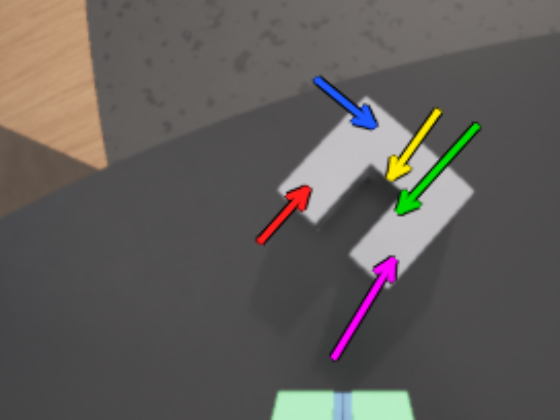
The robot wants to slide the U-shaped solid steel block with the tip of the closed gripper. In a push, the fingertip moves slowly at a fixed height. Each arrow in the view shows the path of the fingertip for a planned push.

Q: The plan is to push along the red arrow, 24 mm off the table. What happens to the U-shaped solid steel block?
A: It slides, and turns clockwise by about 20° (seen from above).
